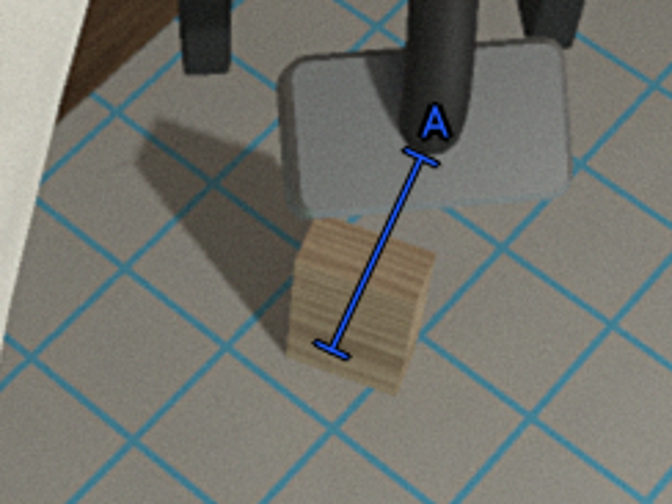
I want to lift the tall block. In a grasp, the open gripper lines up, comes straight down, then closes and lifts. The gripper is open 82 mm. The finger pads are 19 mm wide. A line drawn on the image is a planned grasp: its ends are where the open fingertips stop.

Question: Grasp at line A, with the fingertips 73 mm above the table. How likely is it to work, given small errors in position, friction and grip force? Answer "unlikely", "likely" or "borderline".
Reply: unlikely
